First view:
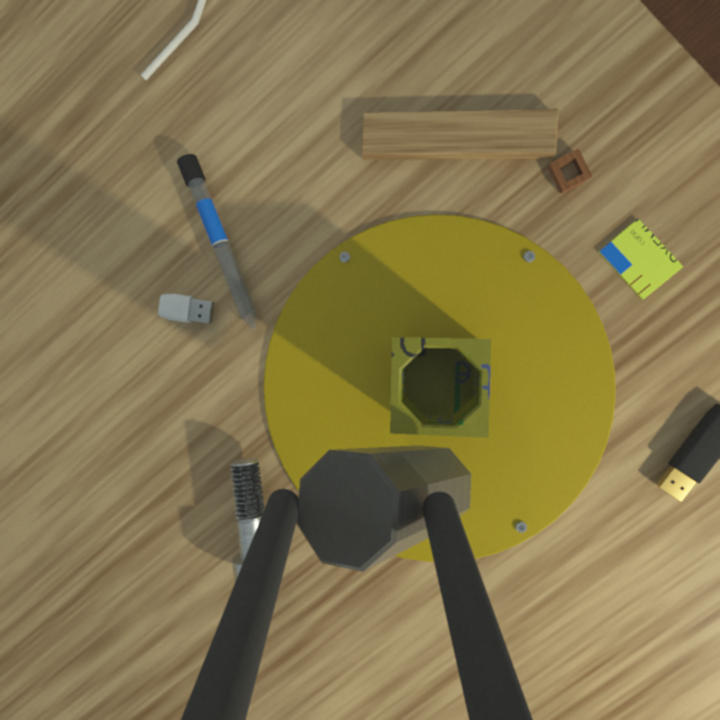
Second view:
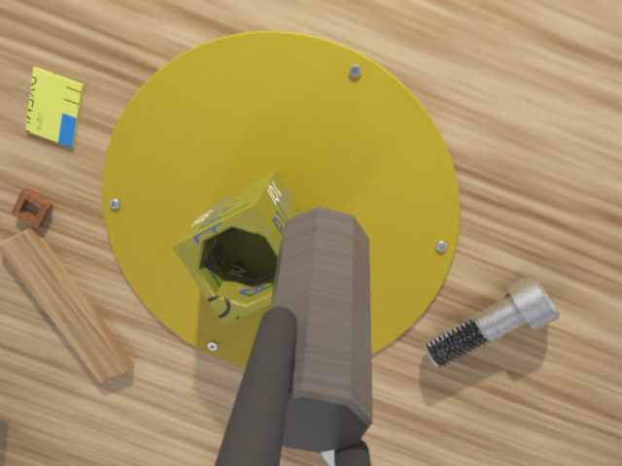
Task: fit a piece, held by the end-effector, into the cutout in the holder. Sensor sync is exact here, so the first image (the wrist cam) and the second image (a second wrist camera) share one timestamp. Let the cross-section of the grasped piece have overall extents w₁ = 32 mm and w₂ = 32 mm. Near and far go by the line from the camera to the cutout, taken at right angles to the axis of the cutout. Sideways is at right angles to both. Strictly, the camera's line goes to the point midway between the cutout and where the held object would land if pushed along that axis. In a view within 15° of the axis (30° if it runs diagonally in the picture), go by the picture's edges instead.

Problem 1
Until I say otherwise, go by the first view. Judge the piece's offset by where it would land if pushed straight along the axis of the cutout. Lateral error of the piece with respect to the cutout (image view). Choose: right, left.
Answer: Left
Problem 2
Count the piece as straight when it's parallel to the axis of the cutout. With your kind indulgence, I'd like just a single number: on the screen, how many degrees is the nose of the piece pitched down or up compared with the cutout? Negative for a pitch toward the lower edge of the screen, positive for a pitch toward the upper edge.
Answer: -8.7°
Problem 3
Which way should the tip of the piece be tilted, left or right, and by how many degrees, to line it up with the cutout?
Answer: Left, 18.9 degrees
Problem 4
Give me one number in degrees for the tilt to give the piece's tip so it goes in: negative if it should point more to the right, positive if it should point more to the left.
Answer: +18.9°
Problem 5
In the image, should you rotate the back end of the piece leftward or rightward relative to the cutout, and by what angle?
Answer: Rightward, 18.9°
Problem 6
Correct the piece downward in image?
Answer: No
